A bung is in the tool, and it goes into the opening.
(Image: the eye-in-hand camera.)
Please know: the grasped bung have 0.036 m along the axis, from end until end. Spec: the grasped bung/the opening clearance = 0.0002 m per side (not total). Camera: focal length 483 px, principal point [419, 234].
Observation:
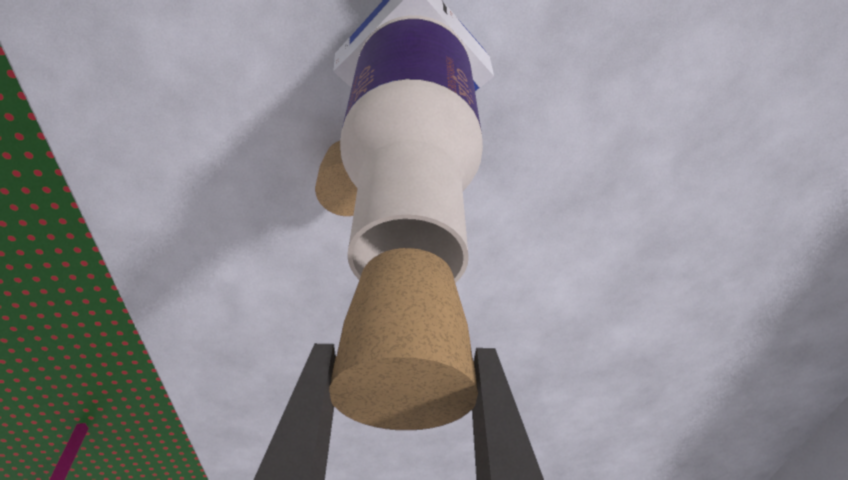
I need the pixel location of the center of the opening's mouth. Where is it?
[408, 259]
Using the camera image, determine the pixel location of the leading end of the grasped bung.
[407, 280]
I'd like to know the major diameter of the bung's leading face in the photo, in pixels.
91 px
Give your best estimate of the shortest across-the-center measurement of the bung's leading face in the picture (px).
60 px
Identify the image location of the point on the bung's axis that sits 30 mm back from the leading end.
[404, 374]
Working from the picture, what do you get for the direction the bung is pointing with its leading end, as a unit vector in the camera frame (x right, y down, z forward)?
[0.01, -0.69, 0.72]
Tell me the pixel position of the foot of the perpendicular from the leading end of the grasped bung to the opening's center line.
[407, 280]
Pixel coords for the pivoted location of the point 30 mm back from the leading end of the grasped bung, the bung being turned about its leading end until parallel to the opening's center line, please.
[404, 374]
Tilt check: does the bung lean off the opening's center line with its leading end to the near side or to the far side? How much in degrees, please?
0 degrees
